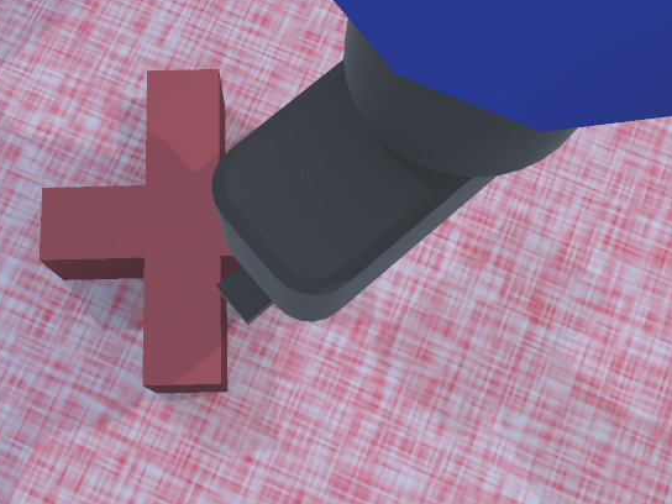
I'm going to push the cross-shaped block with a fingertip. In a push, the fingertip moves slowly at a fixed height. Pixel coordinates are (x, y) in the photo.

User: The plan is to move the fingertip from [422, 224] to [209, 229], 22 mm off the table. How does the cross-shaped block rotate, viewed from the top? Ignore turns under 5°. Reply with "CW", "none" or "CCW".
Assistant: none
